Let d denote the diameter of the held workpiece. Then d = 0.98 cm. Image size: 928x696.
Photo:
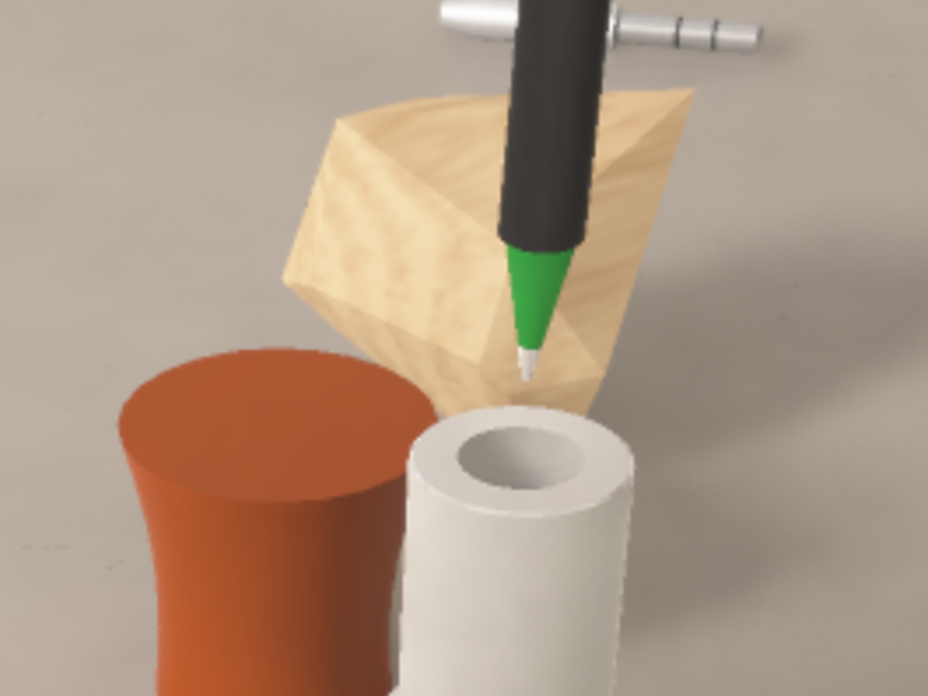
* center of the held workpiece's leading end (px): [526, 379]
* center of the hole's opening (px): [521, 457]
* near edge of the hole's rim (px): [519, 489]
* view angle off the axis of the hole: 61°
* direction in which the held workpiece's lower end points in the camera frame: [0.03, 0.79, 0.62]
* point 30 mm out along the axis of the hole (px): [538, 219]
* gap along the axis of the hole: 7.4 mm
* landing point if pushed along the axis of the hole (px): [522, 435]
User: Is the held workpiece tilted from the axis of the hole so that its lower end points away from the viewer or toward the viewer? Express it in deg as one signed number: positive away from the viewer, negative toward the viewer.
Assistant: 2
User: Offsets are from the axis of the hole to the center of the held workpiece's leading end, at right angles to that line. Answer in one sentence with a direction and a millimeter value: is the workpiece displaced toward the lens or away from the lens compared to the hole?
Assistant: It is displaced 5.4 mm away from the lens.
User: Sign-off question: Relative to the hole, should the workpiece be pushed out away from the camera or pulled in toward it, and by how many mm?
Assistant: In toward the camera, 5.4 mm
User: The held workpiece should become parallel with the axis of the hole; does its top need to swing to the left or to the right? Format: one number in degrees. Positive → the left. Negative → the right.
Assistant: 1
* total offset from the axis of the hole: 5.4 mm
